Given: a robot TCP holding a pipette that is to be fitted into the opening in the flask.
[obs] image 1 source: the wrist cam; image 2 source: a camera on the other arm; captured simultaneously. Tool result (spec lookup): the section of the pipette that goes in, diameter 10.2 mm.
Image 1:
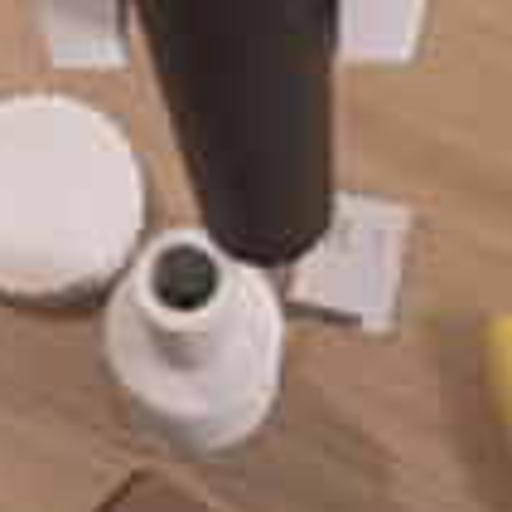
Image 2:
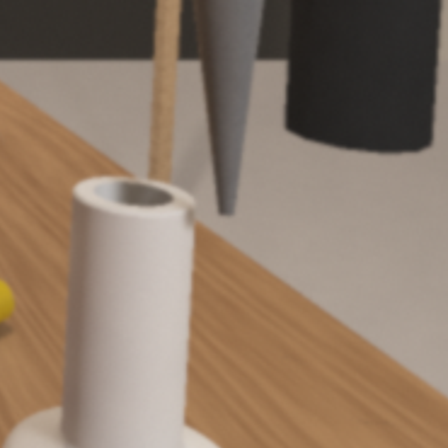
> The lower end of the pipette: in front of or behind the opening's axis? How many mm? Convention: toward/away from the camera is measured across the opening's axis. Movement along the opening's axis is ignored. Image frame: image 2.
in front, 8.0 mm

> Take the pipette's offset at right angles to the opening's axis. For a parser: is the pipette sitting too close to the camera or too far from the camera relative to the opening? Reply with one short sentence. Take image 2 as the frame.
It is too close to the camera.

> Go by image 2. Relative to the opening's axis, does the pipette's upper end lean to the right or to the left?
left

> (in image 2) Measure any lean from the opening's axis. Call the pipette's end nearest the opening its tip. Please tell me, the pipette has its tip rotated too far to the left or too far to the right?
Too far to the right.
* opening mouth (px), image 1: (184, 278)
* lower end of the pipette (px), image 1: (277, 275)
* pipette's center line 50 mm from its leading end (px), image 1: (259, 157)
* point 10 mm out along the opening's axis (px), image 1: (181, 261)
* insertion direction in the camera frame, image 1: [0.02, 0.49, 0.87]
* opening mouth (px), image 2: (133, 193)
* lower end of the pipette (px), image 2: (226, 214)
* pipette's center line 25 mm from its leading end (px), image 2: (227, 22)
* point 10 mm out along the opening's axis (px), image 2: (137, 123)
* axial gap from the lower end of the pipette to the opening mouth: 1.2 mm
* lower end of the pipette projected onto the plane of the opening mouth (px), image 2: (225, 223)
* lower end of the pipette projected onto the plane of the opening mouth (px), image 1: (277, 277)
